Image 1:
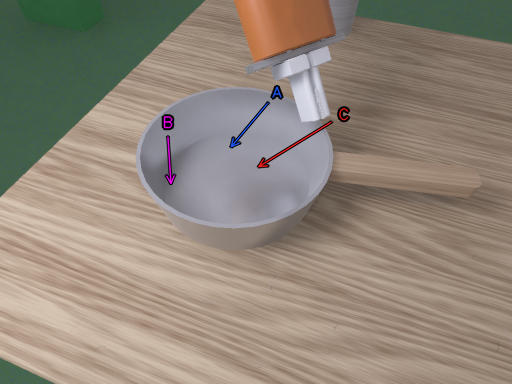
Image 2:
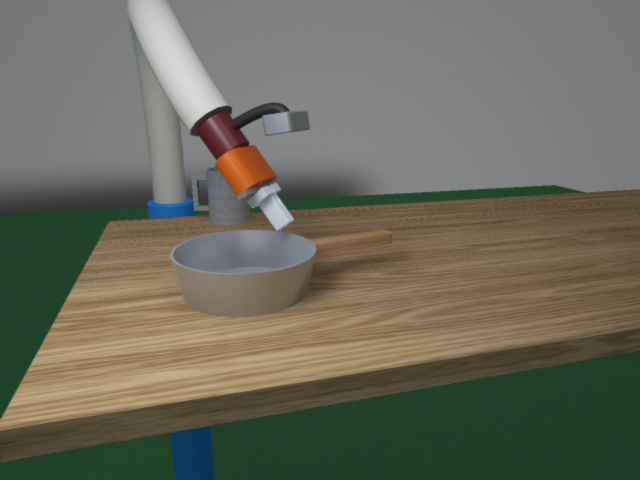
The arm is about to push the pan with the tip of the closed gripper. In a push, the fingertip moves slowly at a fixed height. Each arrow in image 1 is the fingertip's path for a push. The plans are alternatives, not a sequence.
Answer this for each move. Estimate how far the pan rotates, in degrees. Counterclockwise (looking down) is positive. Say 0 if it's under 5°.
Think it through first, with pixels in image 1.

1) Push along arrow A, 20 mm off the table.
Center of mass: [244, 172]
Path: [268, 102] to [231, 146]
Looking along the push, its line passes 27 mm right of the center of mass.
Pushing on the right turns it counterclockwise.
Answer: 16

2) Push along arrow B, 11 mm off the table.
Center of mass: [244, 172]
Path: [167, 136] to [170, 183]
Looking along the push, its line passes 68 mm right of the center of mass.
Pushing on the right turns it counterclockwise.
Answer: 27
